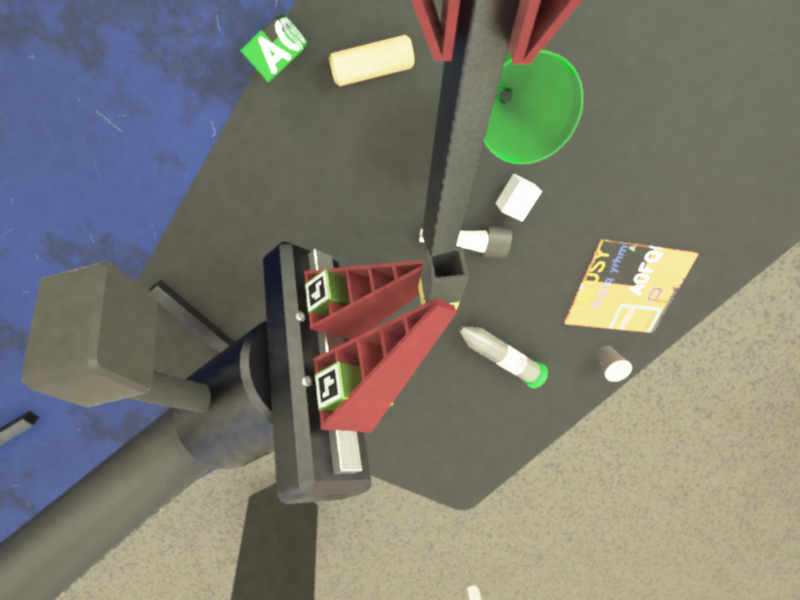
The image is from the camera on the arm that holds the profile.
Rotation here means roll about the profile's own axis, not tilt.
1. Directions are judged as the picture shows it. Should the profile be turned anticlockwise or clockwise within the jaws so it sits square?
Clockwise
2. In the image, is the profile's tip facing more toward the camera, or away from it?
Away
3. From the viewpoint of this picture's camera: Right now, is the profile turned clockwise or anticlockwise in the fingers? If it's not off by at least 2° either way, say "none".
Anticlockwise
